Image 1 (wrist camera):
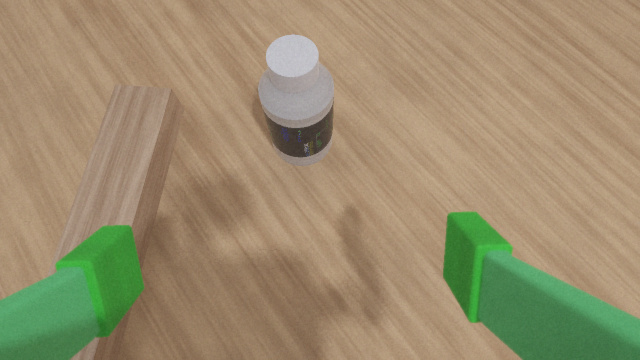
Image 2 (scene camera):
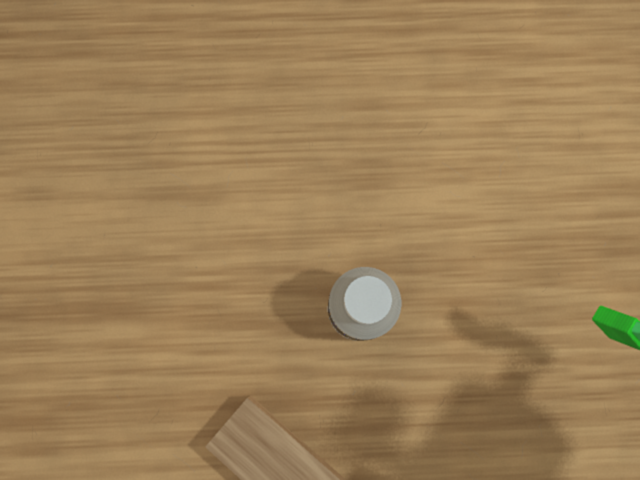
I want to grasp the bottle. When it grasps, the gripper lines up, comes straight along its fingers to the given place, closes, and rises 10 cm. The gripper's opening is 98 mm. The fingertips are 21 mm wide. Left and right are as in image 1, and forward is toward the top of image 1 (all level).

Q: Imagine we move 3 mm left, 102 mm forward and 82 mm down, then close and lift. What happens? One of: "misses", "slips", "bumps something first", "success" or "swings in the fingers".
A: success
